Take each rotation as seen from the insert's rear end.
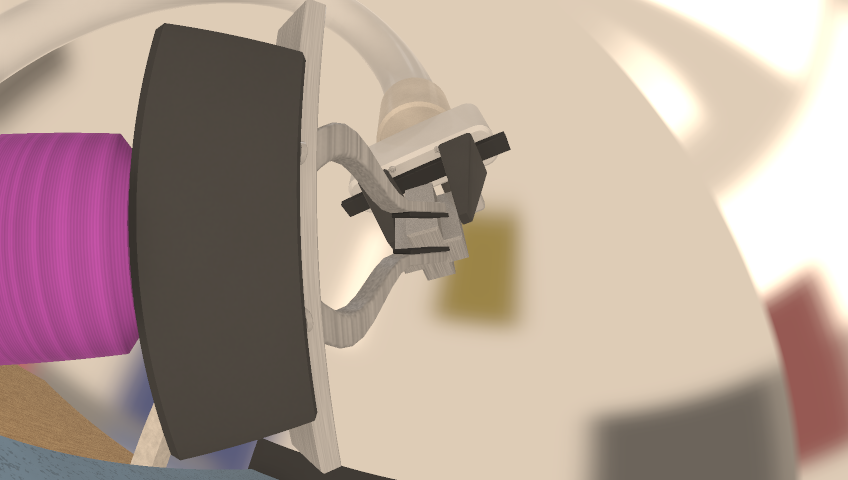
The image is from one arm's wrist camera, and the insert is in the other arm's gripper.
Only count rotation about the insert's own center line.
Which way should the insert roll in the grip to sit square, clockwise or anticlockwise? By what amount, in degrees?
7° clockwise
